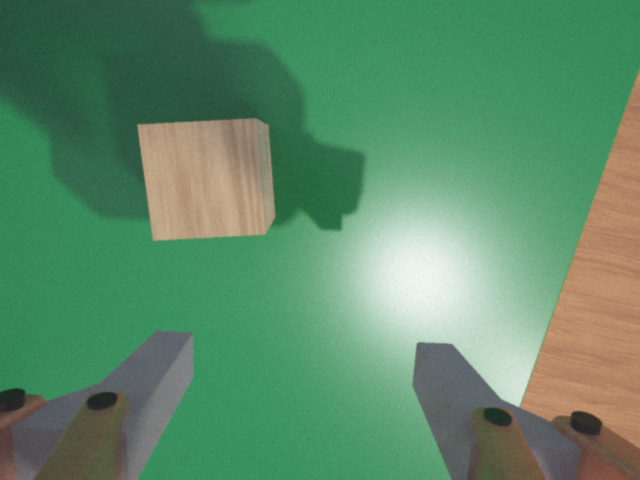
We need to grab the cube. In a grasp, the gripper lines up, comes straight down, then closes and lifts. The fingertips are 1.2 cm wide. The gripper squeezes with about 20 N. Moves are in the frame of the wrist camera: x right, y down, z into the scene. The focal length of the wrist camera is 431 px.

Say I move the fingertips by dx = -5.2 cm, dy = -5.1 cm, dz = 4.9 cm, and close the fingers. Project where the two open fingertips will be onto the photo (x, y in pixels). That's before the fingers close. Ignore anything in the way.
(89, 177) and (241, 185)

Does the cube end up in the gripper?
No.
